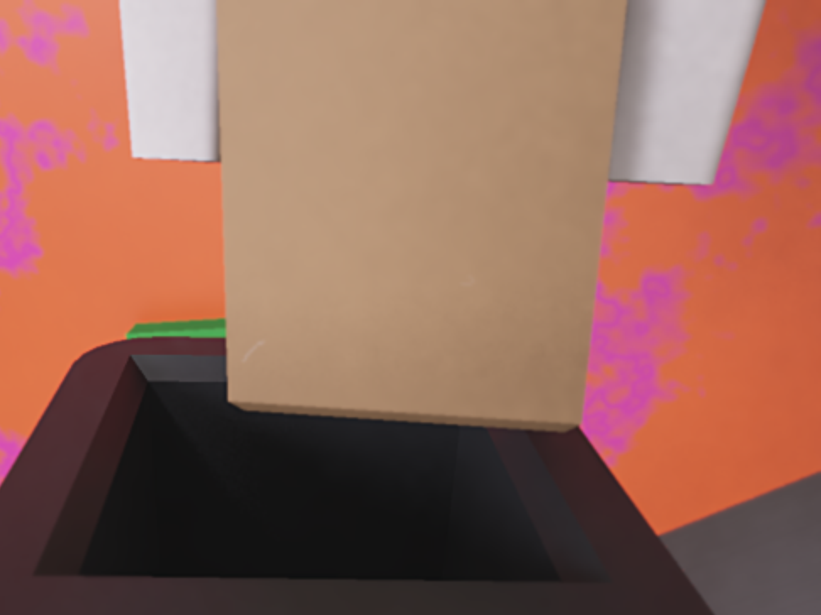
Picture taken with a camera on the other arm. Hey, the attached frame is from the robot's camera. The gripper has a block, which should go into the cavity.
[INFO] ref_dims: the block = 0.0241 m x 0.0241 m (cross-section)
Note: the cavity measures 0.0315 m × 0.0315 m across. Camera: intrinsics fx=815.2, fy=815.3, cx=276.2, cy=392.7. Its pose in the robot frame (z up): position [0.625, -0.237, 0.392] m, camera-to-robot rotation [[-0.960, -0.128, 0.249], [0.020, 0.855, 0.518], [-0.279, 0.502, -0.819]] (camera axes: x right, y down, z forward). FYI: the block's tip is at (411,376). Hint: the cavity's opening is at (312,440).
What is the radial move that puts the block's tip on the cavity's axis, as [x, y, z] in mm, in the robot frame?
[6.8, -0.6, 5.8]
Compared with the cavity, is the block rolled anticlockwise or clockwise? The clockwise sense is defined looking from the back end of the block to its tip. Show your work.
Across its tip, its midline runs from (280,369) to (552,384)
Matched to the cavity, that would run from (276,378) to (545,375)
So it's rolled about 14° clockwise
Answer: Clockwise
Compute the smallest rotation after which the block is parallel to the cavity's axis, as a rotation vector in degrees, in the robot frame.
[-7, 0, -3]
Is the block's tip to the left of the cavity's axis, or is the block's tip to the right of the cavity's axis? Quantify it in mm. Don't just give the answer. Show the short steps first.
Tip at (411,376), cavity at (312,440)
Gap along the axis ≈ 4.1 mm
Pushed straight in, it lands at (407,420)
Its miss has a component of 93.0 px to the right
Scale that way ≈ 12.14 px/mm
Offset = 93.0 / 12.14 = 7.7 mm
Answer: Right, 7.7 mm
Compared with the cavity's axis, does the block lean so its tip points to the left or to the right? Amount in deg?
Right, 2°
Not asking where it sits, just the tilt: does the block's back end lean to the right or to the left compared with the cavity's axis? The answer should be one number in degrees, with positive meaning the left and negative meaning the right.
2
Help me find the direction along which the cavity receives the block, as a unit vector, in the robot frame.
[0.00, 0.99, 0.11]
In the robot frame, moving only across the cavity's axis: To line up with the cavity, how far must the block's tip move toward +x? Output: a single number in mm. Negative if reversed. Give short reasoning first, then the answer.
Move to the right ≈ -7.7 mm, along [-0.99, 0.02, -0.16]
Move away from the viewer ≈ -4.7 mm, along [0.16, 0.11, -0.98]
x: -7.7 × -0.99 + -4.7 × 0.16 = 6.9 mm
Answer: 6.9
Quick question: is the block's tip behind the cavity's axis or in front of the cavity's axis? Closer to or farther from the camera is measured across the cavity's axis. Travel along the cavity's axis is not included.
Behind
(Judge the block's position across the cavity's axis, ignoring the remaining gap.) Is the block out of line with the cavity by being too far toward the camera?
No
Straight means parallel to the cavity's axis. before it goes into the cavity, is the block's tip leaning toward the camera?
yes
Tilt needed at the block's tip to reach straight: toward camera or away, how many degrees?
Away, 8°
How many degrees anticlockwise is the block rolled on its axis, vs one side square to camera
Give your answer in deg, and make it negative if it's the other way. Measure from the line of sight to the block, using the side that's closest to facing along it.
-4
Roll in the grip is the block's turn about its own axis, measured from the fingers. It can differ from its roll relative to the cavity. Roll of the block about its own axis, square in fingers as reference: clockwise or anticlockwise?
Anticlockwise
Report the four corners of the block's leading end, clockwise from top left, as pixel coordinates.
(306,339), (543,350), (564,431), (244,410)
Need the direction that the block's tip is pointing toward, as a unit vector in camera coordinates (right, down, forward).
[0.01, 0.95, 0.30]
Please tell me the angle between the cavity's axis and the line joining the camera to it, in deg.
62°
